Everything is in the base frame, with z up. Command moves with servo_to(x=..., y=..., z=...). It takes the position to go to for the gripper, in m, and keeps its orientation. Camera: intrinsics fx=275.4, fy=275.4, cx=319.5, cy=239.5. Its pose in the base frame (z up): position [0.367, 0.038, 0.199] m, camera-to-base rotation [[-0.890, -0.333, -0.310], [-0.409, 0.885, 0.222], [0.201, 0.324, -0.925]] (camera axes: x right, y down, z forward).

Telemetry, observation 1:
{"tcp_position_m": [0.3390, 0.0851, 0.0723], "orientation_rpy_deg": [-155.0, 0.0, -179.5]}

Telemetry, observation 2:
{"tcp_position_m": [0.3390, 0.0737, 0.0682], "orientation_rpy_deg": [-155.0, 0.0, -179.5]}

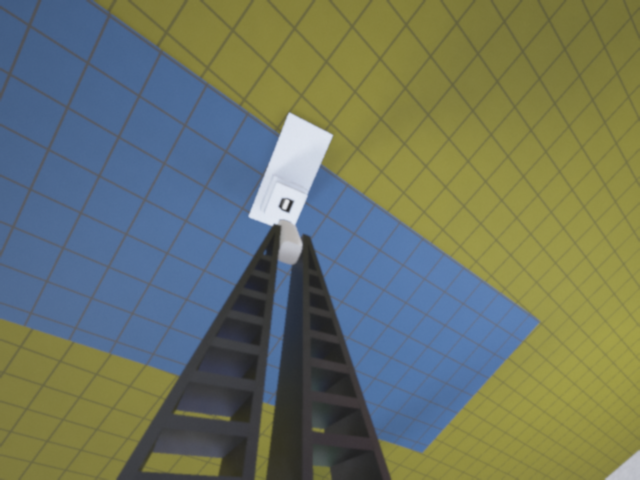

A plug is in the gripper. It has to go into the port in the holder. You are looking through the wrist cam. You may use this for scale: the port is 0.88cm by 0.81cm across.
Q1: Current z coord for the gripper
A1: 0.0682
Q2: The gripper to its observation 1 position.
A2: servo_to(x=0.3390, y=0.0851, z=0.0723)
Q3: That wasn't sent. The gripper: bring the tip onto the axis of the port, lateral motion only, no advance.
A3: servo_to(x=0.3391, y=0.0647, z=0.0682)
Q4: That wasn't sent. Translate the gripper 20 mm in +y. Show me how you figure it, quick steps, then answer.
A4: Now at [0.3390, 0.0737, 0.0682]
Move by [0.0000, 0.0200, 0.0000]
x: 0.3390 + 0.0000 = 0.3390
y: 0.0737 + 0.0200 = 0.0937
z: 0.0682 + 0.0000 = 0.0682
Final answer: servo_to(x=0.3390, y=0.0937, z=0.0682)
